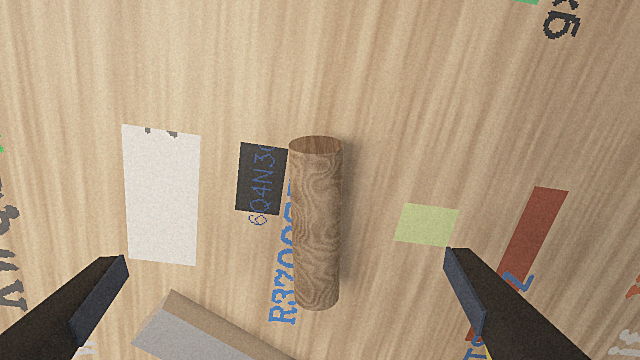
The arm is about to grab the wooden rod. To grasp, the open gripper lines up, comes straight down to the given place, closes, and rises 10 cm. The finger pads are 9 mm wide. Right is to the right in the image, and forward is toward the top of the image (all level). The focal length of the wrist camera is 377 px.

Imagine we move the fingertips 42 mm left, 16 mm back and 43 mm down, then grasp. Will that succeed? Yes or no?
No

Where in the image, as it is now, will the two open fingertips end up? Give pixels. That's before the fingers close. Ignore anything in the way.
(83, 235) and (319, 229)
